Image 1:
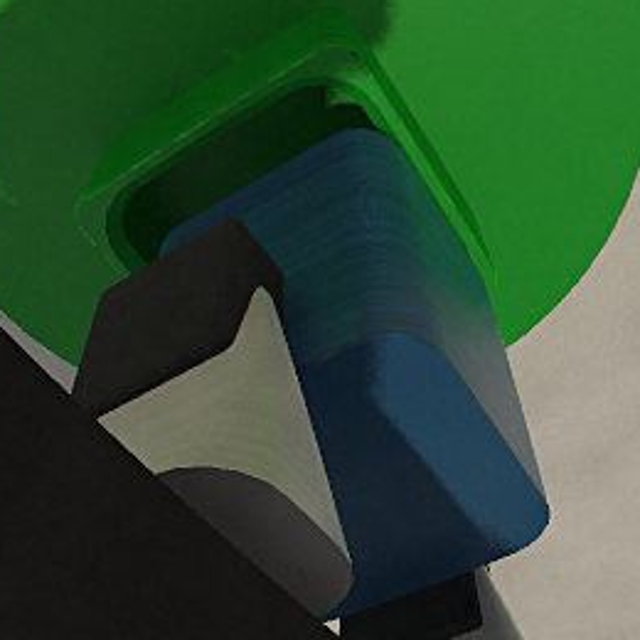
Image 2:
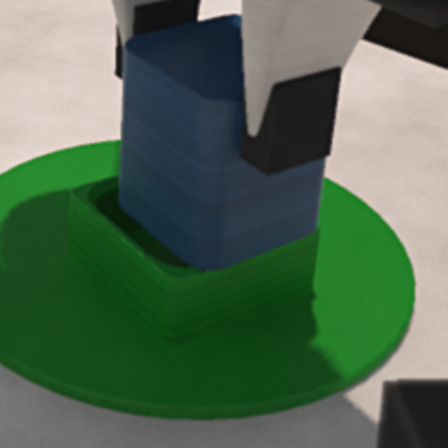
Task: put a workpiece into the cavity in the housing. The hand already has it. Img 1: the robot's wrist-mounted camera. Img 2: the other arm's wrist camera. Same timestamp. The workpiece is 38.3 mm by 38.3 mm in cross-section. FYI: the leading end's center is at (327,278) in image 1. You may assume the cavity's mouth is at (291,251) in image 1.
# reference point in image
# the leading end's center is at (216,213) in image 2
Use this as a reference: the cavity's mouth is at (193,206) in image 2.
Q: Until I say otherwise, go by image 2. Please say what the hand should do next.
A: Move the workpiece 5.7 mm to the left and 3.4 mm further from the camera. Then slide it straight in.
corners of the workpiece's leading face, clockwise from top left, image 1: (141,246), (375,109), (501,308), (289,410)
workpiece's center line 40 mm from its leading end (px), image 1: (338,490)
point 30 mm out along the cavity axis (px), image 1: (292,390)
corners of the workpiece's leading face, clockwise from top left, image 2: (108,198), (229,158), (328,228), (201,278)
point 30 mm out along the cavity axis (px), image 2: (202,97)
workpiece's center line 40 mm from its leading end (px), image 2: (229,64)
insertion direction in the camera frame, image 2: [-0.04, 0.91, 0.42]
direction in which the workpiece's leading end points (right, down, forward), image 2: [-0.03, 0.90, 0.44]
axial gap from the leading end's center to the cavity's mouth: 0.8 mm
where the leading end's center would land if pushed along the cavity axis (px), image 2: (216,215)
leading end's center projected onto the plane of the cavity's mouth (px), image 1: (327,275)
